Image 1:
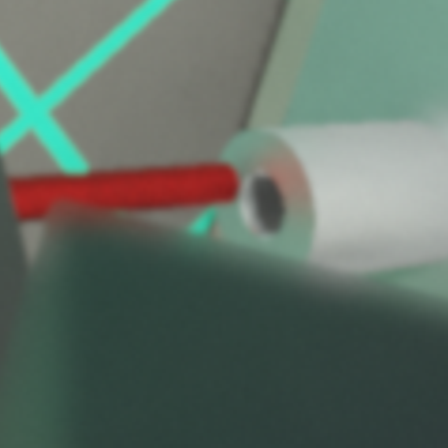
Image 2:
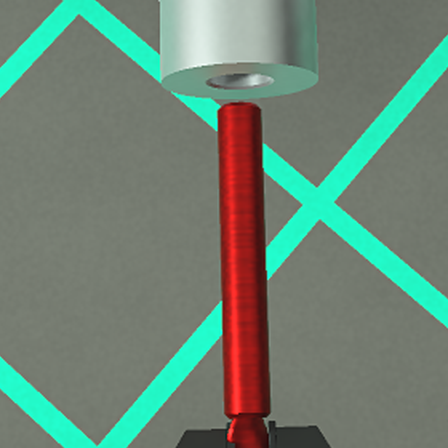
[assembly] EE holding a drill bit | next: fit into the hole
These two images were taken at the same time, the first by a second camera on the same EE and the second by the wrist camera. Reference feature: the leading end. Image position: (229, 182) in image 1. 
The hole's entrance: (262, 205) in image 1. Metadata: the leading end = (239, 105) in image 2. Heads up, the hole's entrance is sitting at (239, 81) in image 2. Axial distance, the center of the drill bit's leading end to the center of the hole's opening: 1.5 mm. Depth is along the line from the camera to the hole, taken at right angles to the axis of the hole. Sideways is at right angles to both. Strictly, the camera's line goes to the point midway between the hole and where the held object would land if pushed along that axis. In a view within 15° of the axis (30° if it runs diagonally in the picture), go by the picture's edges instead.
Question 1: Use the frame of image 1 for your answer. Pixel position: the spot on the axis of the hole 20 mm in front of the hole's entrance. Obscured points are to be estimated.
(114, 218)

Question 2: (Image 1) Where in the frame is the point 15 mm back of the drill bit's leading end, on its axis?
(120, 191)

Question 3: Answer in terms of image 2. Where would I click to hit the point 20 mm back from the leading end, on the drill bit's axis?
(244, 306)

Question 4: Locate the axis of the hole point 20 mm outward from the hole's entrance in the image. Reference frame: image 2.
(245, 285)

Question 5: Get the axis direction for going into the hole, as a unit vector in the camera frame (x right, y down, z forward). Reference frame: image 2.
[-0.03, -0.96, 0.29]

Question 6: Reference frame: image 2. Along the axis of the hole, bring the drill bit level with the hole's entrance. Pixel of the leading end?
(238, 91)

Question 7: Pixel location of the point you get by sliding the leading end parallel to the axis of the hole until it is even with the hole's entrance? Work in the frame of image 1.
(239, 181)

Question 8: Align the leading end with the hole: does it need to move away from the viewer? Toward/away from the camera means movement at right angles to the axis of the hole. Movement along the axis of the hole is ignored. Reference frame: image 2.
no

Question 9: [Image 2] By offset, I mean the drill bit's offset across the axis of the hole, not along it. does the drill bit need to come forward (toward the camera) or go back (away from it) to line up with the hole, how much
forward, 4.1 mm

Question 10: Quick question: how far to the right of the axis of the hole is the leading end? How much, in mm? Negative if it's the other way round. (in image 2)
-0.1

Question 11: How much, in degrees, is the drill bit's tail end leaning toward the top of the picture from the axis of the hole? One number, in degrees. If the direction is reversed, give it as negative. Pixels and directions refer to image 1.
0
